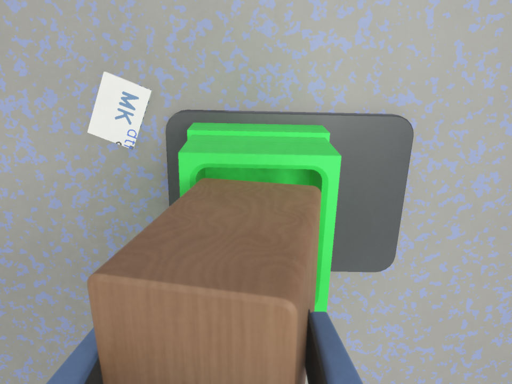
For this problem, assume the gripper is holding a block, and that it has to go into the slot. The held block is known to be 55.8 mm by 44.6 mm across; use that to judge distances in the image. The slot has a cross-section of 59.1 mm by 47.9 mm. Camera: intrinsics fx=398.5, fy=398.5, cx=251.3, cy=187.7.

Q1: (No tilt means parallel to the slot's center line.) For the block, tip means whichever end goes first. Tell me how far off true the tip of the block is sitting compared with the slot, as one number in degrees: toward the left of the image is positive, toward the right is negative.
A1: -13°

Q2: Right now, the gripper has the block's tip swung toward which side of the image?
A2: Right

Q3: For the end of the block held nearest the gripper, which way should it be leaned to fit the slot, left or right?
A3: right
